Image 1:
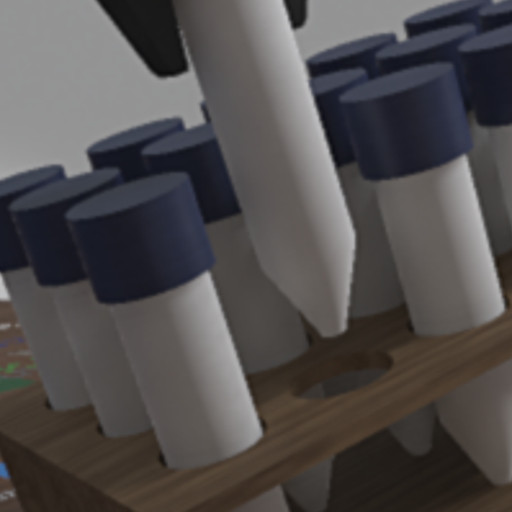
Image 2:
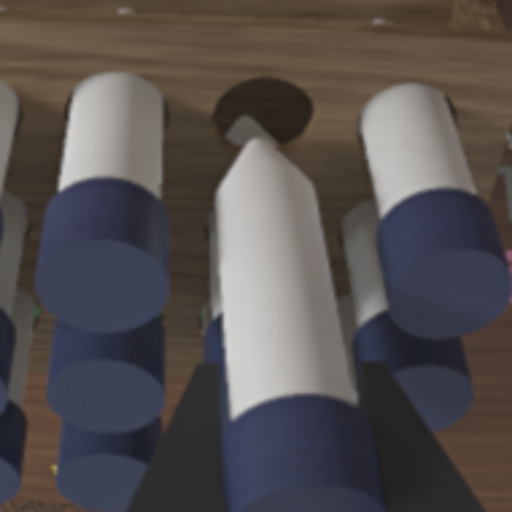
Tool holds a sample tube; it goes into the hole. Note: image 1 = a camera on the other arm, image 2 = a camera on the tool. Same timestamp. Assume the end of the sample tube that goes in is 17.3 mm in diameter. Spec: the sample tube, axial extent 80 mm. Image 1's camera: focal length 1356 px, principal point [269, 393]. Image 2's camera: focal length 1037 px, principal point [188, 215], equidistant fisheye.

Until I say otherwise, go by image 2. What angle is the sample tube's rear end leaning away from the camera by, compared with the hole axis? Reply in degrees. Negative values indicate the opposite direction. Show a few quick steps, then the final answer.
Tip at [257, 147]
50 mm back along its center line: [285, 354]
If it were straight, that would be at [274, 359]
The difference has a component of 3.7 px closer to the camera
At about 4.38 px/mm, that's 3.7 / 4.38 = 0.8 mm
Its rear end leans asin(0.8 / 50) = 1° that way, so its tip points farther from the camera
Final answer: -1
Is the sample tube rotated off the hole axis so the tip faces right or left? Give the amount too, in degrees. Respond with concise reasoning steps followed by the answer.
Tip at [257, 147]
50 mm back along its center line: [285, 354]
If it were straight, that would be at [274, 359]
The difference has a component of 11.4 px right
At about 6.82 px/mm, that's 11.4 / 6.82 = 1.7 mm
Its rear end leans asin(1.7 / 50) = 2° that way, so its tip points left
Final answer: left, 2 degrees
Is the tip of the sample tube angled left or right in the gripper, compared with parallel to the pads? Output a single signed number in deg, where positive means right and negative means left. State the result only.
-2
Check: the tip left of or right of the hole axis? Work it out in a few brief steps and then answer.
Tip at [257, 147], hole at [264, 120]
Gap along the axis ≈ 7.8 mm
Pushed straight in, it lands at [255, 122]
Its miss has a component of 8.6 px left
Scale that way ≈ 5.32 px/mm
Offset = 8.6 / 5.32 = 1.6 mm
Final answer: left
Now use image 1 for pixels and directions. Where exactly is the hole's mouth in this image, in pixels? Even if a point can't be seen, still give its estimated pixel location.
[340, 374]
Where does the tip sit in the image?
[333, 331]
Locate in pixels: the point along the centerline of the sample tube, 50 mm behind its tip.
[246, 60]
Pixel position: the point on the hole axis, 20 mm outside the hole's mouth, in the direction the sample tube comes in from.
[309, 271]
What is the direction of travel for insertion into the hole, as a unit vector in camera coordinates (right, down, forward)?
[0.29, 0.89, 0.34]
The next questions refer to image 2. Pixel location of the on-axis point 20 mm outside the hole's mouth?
[270, 189]
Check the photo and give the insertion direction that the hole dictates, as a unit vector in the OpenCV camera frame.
[0.00, -0.67, 0.74]
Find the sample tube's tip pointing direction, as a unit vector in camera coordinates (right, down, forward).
[-0.03, -0.65, 0.76]
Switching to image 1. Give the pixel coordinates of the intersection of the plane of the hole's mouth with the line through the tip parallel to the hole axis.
[345, 370]
